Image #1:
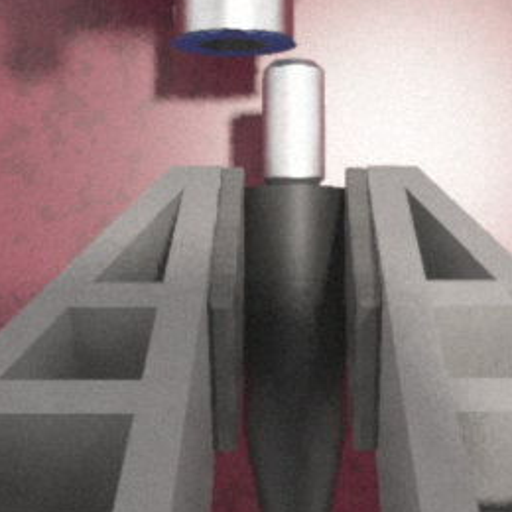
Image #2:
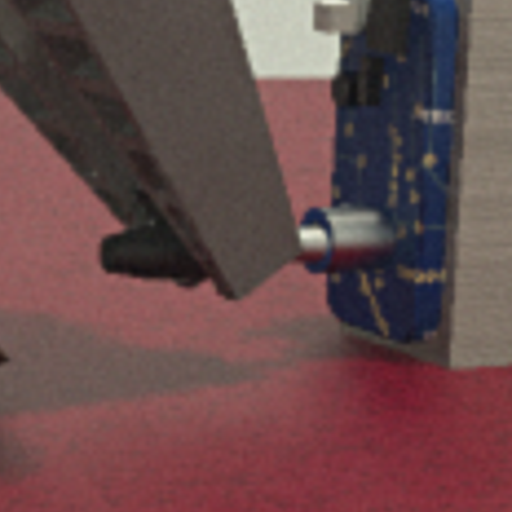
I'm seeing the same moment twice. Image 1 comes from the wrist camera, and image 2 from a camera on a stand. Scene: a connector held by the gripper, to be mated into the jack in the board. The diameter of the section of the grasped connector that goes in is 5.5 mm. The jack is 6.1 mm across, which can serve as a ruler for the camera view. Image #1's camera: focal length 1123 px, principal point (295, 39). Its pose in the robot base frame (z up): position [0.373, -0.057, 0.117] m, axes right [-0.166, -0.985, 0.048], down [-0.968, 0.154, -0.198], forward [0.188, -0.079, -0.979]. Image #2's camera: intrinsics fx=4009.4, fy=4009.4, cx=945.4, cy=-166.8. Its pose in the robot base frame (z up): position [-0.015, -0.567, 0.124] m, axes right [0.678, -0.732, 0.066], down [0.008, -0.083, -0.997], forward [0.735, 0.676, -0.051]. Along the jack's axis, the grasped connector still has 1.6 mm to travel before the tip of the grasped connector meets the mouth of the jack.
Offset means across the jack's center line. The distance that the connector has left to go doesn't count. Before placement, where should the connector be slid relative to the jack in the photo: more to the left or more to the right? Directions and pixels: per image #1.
It should be slid more to the left.
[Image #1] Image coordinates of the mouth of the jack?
(234, 44)
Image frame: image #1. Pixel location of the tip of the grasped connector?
(293, 62)
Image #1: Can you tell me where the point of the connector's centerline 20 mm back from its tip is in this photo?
(294, 295)
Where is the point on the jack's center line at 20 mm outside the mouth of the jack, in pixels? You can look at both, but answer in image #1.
(233, 276)
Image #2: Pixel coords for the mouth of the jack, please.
(315, 240)
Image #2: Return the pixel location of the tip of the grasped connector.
(322, 243)
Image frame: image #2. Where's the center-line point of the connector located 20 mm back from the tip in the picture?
(210, 249)
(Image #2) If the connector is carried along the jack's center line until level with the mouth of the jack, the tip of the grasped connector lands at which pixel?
(331, 243)
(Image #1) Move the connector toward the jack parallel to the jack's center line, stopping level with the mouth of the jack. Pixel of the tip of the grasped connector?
(293, 44)
